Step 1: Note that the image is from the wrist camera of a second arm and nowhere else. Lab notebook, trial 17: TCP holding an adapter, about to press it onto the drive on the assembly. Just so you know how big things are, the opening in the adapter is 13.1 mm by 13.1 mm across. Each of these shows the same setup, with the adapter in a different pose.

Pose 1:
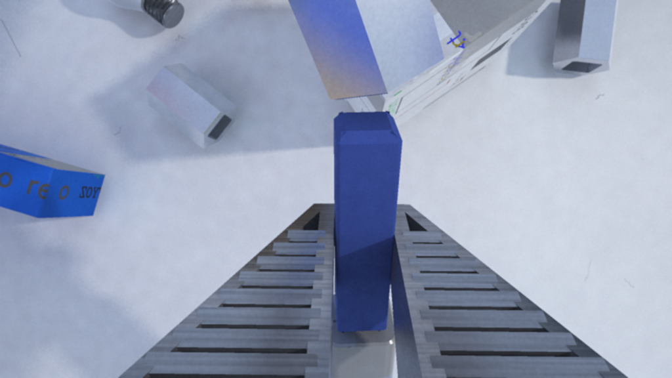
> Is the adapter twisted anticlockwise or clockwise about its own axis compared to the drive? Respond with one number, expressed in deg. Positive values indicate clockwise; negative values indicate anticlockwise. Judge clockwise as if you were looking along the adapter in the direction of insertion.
-25
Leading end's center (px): (384,69)
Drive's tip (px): (366,120)
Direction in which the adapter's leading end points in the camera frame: [0.37, 0.78, 0.50]

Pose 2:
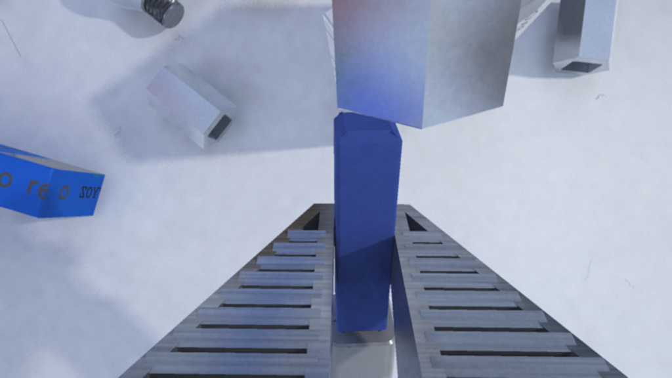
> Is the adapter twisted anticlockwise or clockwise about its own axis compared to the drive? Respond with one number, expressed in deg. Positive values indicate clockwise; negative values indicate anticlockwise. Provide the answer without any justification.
-22
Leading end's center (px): (415,90)
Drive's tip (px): (366,120)
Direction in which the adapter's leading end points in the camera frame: [0.05, 0.82, 0.57]

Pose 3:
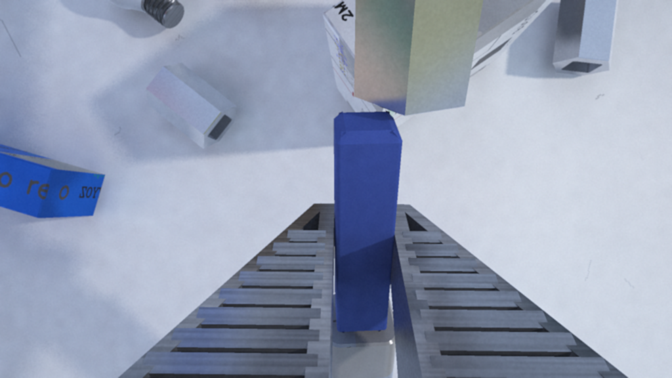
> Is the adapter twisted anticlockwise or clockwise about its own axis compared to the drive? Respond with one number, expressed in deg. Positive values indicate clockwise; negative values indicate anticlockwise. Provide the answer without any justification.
-14
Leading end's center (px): (410,89)
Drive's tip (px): (366,120)
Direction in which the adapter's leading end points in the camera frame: [0.01, 0.81, 0.59]

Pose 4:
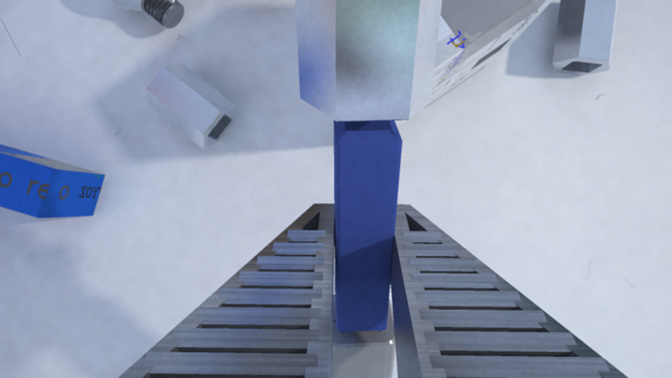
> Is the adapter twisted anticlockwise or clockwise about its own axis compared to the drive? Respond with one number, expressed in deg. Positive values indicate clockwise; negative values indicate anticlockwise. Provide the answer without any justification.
0
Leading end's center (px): (365,98)
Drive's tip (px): (366,120)
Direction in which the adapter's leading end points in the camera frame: [0.00, 0.84, 0.54]

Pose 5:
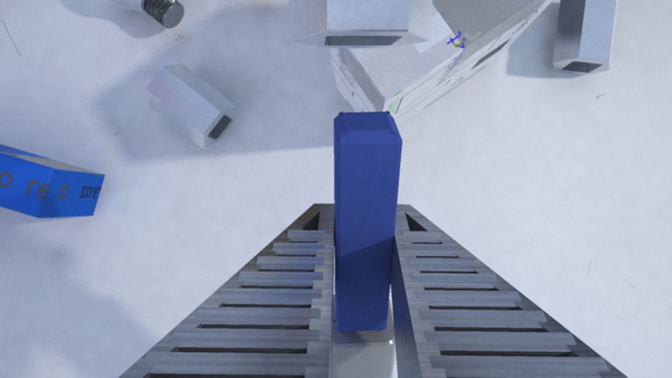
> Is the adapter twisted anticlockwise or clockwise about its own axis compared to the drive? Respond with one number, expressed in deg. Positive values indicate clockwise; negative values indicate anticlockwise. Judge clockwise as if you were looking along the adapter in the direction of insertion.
0
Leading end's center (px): (360,41)
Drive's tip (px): (366,120)
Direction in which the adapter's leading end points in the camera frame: [0.01, 0.98, 0.19]

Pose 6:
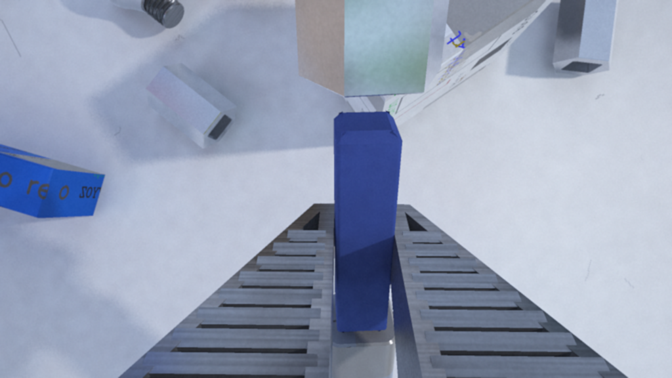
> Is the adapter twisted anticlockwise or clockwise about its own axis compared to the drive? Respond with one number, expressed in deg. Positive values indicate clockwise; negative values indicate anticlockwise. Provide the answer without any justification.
-4
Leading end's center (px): (370,73)
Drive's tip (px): (366,120)
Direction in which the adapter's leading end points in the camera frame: [0.01, 0.84, 0.54]

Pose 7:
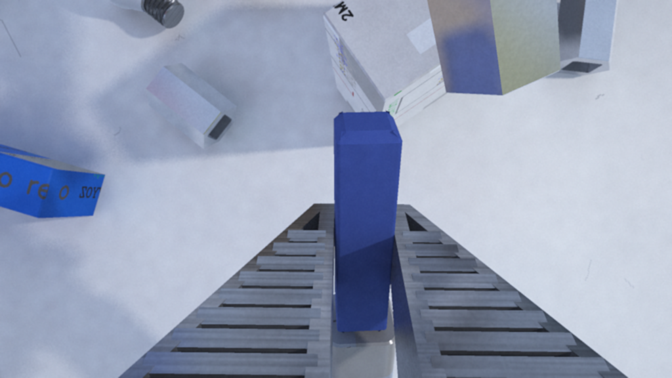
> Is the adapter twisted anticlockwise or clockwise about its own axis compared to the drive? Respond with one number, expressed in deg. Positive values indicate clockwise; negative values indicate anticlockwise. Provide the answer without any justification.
-13
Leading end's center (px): (499,70)
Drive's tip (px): (366,120)
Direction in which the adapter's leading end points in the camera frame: [0.31, 0.79, 0.52]
